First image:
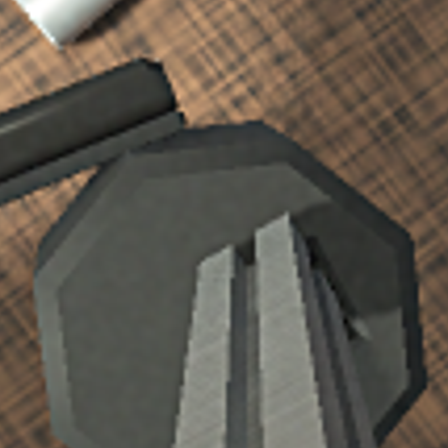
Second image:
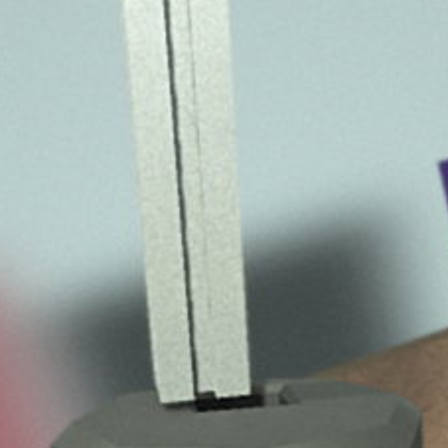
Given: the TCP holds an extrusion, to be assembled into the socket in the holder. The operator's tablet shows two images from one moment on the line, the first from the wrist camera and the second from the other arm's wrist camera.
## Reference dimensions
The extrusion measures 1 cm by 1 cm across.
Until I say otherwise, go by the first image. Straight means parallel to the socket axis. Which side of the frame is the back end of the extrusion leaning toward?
Left

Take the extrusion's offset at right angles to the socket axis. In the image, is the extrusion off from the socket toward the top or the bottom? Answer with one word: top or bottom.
top

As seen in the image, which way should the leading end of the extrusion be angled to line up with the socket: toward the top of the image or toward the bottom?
bottom

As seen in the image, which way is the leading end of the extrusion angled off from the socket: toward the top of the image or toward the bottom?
top

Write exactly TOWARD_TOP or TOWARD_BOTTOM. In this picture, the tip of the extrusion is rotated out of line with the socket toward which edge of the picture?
TOWARD_TOP

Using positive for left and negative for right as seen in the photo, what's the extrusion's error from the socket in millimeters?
+2.3 mm

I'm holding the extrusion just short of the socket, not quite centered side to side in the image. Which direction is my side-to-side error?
Leftward.
